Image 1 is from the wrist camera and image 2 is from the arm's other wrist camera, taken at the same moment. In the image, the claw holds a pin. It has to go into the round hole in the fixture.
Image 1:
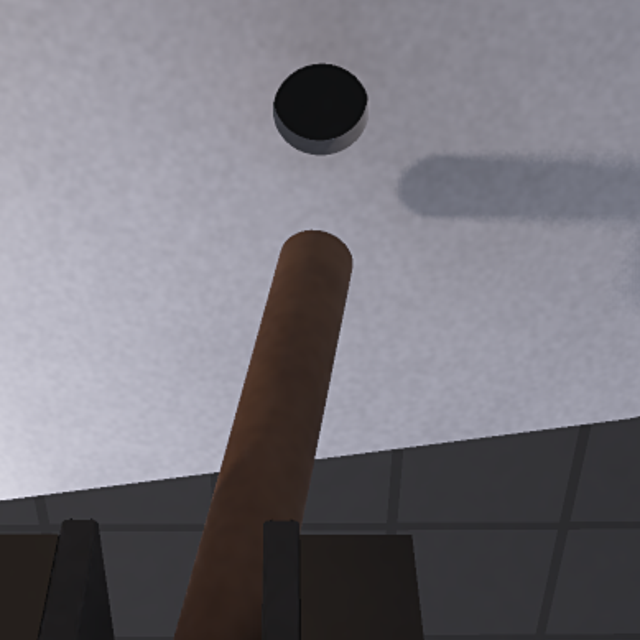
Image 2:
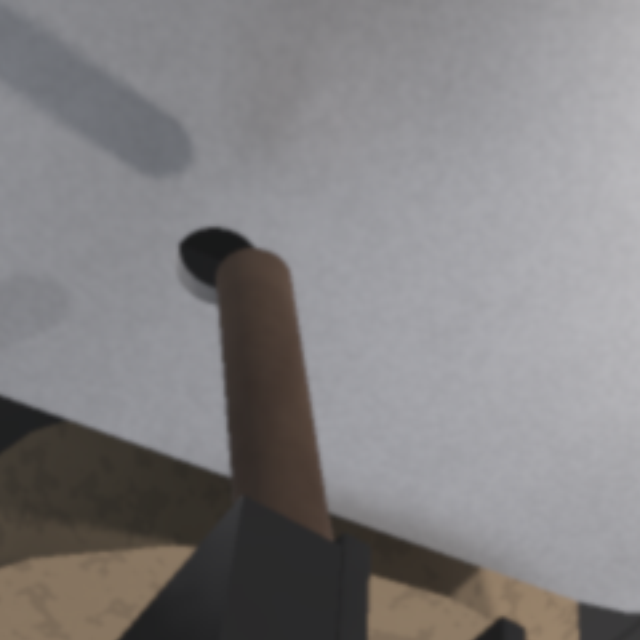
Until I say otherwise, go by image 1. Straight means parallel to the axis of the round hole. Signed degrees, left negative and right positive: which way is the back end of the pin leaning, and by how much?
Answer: -9°

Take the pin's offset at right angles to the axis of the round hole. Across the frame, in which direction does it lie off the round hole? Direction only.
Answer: left

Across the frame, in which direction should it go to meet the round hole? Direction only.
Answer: right

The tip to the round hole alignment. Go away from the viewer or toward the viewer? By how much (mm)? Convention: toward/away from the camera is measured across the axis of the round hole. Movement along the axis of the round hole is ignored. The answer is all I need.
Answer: toward, 6.0 mm

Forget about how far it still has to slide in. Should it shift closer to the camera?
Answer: Yes

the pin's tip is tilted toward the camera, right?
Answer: yes

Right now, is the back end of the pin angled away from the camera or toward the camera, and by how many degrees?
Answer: Away from the camera, 3 degrees

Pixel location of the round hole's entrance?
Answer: (321, 110)

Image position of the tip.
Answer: (316, 258)

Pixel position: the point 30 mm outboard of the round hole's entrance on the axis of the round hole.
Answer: (335, 379)

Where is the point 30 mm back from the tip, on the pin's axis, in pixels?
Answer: (231, 619)

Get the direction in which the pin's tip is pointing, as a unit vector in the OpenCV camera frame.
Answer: [0.14, -0.71, 0.69]

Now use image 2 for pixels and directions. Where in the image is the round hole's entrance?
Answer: (219, 267)

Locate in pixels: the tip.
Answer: (253, 277)

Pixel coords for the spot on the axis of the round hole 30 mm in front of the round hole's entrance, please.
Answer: (150, 554)

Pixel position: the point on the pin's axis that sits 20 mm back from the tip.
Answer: (278, 487)

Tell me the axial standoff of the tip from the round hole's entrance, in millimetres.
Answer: 9.1 mm

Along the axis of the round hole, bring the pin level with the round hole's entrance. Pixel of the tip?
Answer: (266, 210)

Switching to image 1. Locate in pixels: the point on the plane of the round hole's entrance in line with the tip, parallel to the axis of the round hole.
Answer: (314, 190)

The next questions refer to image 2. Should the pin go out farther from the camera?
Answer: Yes

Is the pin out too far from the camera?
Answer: No
